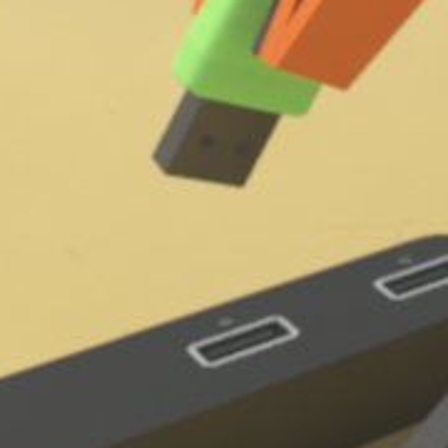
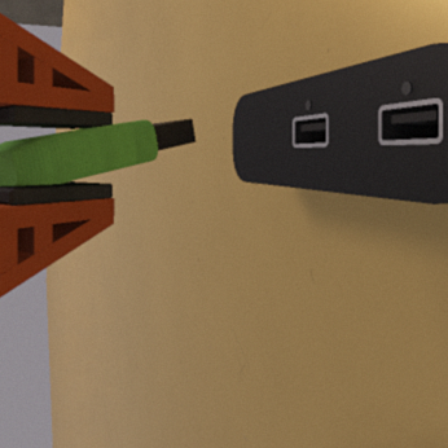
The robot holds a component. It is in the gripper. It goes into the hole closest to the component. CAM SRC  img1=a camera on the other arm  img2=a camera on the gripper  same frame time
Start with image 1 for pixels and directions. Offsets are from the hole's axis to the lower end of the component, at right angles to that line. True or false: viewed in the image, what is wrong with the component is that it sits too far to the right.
False

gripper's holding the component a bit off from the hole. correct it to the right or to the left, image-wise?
to the right

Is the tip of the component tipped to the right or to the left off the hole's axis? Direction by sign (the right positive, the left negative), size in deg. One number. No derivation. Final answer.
-29

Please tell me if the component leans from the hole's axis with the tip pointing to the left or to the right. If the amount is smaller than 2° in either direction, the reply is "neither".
Left

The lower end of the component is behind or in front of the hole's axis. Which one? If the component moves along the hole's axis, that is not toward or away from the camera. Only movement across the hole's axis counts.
In front

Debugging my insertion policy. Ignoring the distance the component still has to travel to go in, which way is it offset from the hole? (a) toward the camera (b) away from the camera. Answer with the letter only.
a
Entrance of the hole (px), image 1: (243, 341)
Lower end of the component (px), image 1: (197, 173)
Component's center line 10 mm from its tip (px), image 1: (232, 107)
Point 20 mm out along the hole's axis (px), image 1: (234, 210)
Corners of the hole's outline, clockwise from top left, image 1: (192, 348), (276, 319), (294, 334), (209, 364)
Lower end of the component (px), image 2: (173, 132)
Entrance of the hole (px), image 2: (309, 131)
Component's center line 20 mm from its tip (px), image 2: (86, 150)
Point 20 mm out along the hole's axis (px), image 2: (216, 129)
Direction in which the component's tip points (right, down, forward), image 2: [0.69, -0.18, 0.70]
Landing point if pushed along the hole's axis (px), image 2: (297, 134)
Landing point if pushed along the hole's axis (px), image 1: (211, 354)

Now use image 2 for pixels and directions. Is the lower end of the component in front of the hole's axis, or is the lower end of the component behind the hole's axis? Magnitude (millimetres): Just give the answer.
4.9 mm behind

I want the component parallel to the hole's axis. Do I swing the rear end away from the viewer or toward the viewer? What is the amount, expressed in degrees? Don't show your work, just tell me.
27° away

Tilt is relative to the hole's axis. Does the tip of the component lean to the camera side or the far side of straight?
It leans to the far side, by 27°.
